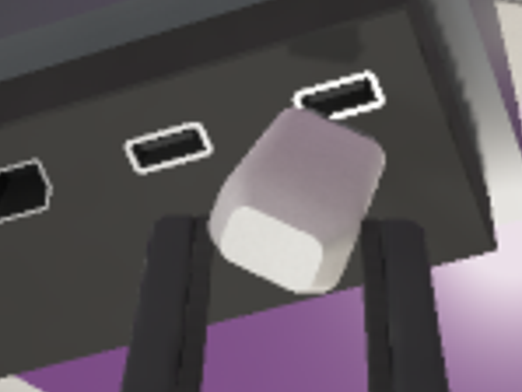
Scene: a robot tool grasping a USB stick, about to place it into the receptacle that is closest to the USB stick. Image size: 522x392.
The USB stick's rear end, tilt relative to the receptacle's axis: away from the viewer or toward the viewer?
toward
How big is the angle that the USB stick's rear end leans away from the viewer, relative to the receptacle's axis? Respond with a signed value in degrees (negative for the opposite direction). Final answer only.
-17
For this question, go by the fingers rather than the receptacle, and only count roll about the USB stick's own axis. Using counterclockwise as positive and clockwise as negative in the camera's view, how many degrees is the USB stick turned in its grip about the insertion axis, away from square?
-21°
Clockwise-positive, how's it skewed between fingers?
+21°
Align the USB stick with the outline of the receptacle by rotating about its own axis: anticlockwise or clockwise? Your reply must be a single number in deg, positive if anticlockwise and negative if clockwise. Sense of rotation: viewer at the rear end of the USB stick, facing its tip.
40
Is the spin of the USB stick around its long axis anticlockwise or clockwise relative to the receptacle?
clockwise
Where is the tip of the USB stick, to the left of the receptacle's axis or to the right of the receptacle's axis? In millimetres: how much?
0 mm
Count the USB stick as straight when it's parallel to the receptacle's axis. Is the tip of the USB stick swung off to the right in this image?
Yes.
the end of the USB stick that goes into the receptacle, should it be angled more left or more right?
left
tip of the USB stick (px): [336, 134]
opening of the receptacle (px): [338, 99]
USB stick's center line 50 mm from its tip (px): [275, 241]
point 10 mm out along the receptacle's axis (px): [336, 131]
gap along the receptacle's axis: 11 mm
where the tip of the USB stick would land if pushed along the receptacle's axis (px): [338, 99]
